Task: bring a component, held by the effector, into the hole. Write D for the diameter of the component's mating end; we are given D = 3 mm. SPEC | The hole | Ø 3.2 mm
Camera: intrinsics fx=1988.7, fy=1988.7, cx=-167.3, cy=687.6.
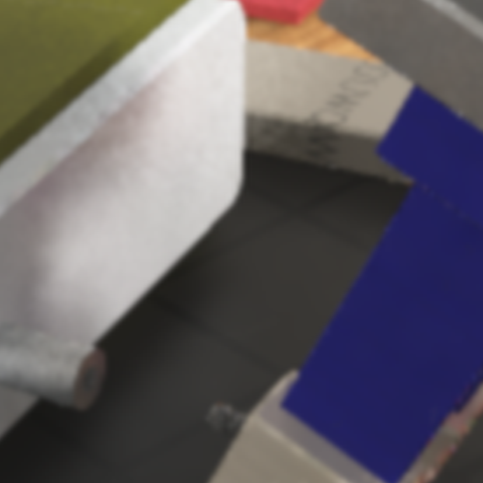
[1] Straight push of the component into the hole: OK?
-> No. Swing the component's tail end 4.8° up in the image and 2.9° away from the camera, pivoting on its leading end. Then slide it straight in.
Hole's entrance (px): (89, 379)
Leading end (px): (214, 416)
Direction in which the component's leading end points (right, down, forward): [-0.74, -0.41, 0.52]
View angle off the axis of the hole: 64.0°
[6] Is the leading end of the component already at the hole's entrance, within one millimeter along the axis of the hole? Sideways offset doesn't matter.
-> No
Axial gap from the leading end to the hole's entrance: 16.0 mm
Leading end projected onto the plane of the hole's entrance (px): (89, 378)
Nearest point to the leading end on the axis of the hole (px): (214, 416)
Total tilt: 5.6°
